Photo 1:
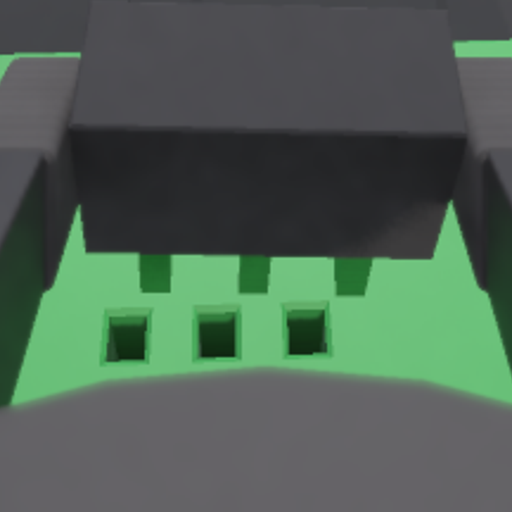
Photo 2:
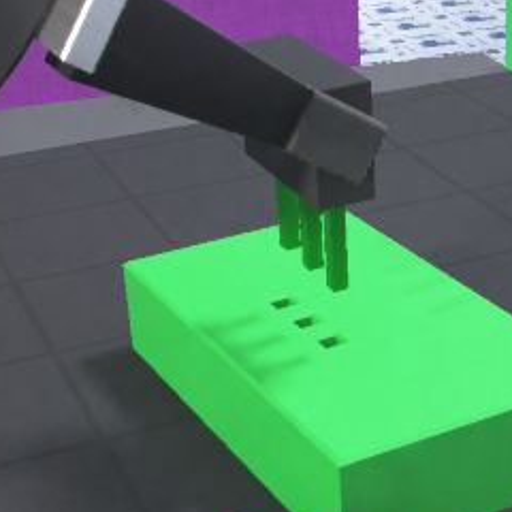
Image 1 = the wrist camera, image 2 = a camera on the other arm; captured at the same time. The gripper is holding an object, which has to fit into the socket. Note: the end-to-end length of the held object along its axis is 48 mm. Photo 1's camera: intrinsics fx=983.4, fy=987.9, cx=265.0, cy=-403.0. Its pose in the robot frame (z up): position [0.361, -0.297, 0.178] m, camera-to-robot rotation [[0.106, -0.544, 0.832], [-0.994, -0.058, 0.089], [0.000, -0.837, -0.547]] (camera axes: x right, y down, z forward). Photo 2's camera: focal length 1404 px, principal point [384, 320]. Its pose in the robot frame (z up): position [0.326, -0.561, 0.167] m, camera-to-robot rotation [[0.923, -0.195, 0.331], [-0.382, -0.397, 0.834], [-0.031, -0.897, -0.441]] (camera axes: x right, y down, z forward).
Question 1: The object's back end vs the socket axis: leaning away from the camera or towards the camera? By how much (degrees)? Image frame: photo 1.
1° towards
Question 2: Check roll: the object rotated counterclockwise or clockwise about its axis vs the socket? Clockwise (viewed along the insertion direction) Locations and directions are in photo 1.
clockwise
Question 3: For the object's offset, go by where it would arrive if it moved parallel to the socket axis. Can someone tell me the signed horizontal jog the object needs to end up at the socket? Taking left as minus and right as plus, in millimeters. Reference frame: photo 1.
-5.0 mm
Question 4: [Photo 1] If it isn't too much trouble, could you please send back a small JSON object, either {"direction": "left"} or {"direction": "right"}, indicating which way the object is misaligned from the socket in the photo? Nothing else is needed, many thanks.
{"direction": "right"}
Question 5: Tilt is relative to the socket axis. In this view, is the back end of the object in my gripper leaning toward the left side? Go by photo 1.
No
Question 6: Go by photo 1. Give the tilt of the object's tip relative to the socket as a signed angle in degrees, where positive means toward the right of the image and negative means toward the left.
-2°
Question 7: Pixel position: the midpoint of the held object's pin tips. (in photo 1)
[253, 277]
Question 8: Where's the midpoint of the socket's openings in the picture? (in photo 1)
[216, 332]
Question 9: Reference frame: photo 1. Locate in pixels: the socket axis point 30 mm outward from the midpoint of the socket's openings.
[209, 221]
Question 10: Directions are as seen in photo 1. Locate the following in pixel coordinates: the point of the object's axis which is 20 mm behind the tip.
[259, 200]
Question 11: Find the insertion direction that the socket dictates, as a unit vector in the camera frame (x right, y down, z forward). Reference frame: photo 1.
[0.00, 0.84, 0.55]
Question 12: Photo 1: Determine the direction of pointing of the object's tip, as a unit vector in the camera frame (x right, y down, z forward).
[-0.04, 0.82, 0.56]
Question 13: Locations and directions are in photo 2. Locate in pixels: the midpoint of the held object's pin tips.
[313, 266]
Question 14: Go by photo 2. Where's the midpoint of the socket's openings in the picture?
[306, 319]
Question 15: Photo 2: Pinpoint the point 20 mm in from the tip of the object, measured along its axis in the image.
[308, 183]
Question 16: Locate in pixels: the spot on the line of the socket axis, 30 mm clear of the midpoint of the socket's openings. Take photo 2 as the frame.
[299, 198]
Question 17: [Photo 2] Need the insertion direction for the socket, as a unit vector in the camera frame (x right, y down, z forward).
[0.03, 0.90, 0.44]
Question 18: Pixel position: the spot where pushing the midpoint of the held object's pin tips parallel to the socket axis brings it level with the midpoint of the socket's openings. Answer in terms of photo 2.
[316, 327]
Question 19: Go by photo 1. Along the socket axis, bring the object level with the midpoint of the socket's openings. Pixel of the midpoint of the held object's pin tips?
[253, 331]
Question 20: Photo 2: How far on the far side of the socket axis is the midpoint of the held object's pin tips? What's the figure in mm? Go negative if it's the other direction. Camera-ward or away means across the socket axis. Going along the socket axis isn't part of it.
-4.4
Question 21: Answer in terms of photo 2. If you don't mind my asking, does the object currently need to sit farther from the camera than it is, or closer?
farther
